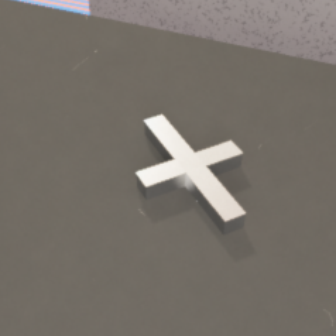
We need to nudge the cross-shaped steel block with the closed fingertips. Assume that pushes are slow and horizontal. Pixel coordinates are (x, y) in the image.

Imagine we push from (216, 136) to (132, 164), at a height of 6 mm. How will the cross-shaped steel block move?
It slides, and turns counterclockwise by about 45° (seen from above).
